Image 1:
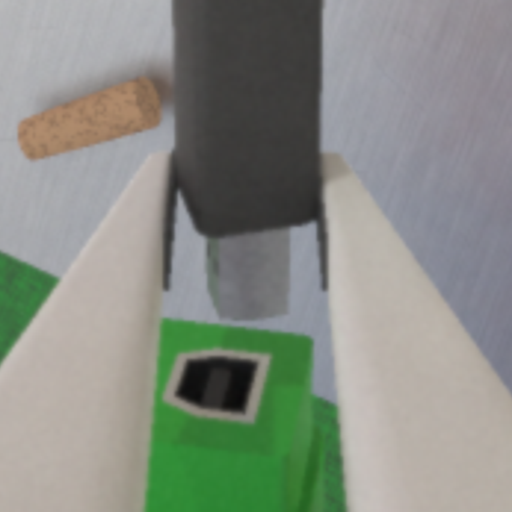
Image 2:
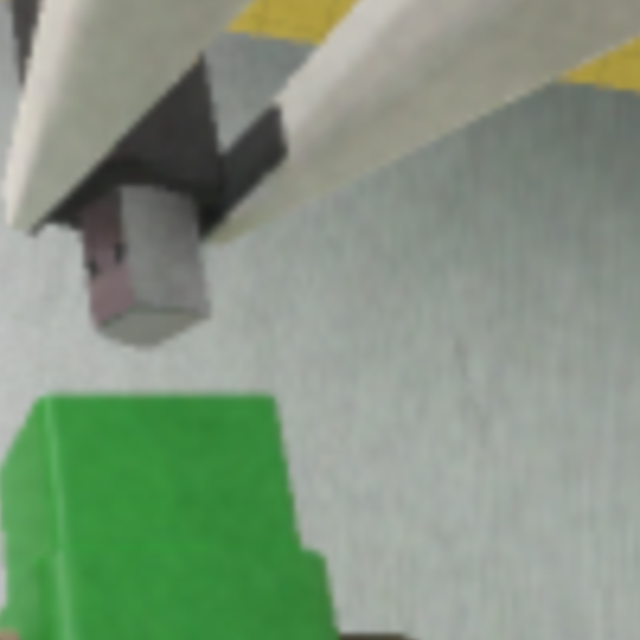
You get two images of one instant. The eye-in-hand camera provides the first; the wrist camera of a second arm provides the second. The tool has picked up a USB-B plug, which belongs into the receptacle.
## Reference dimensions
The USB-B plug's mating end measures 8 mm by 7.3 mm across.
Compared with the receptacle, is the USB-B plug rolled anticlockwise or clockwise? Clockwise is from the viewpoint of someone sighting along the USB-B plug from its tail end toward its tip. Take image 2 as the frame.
anticlockwise
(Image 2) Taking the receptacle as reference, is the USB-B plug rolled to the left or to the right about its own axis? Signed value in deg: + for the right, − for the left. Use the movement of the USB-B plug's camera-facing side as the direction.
26
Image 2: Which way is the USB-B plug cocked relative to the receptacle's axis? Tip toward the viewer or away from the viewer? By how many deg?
0°
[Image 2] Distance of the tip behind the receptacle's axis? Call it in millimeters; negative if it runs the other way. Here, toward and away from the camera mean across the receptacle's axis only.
2
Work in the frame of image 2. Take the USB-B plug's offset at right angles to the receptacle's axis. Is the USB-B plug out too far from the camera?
Yes
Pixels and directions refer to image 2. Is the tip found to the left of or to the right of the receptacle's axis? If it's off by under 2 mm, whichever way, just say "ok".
right
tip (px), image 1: (245, 298)
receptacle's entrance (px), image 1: (216, 382)
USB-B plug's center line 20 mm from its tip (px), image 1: (245, 133)
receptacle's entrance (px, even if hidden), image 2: (128, 438)
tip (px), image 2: (147, 327)
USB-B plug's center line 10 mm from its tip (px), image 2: (133, 225)
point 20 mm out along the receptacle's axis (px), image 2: (100, 226)
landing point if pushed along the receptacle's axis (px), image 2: (163, 441)
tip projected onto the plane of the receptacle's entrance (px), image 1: (245, 381)
